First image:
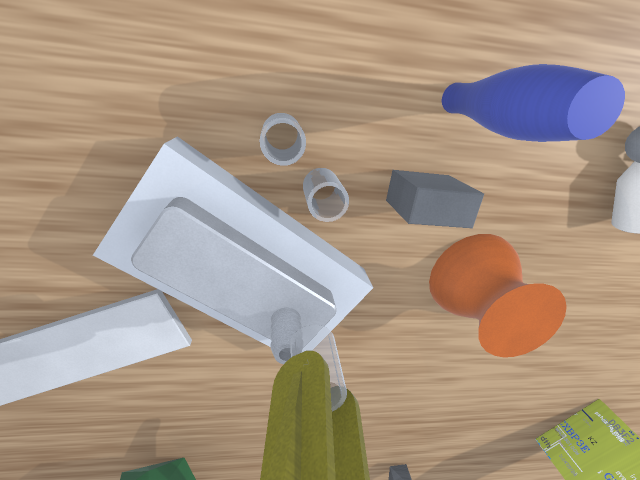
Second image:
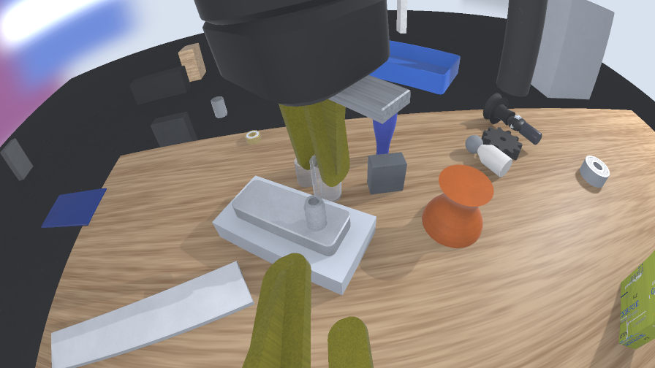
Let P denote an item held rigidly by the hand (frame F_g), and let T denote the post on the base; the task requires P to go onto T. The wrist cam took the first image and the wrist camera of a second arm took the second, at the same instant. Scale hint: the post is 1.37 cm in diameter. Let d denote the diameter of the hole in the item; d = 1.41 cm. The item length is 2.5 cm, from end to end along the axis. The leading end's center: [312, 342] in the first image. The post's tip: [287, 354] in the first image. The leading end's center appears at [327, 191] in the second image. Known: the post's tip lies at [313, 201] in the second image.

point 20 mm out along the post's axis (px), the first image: [289, 397]
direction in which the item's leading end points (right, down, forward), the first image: [-0.12, -0.42, 0.90]
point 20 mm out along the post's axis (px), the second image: [310, 177]
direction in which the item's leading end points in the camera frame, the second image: [0.08, 0.72, 0.69]
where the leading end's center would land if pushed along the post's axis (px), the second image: [327, 192]
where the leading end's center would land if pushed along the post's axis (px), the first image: [312, 341]
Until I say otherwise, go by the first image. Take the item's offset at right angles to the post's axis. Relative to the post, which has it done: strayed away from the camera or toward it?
toward
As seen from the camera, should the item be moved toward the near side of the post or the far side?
far
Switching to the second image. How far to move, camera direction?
6.5 mm toward the camera.
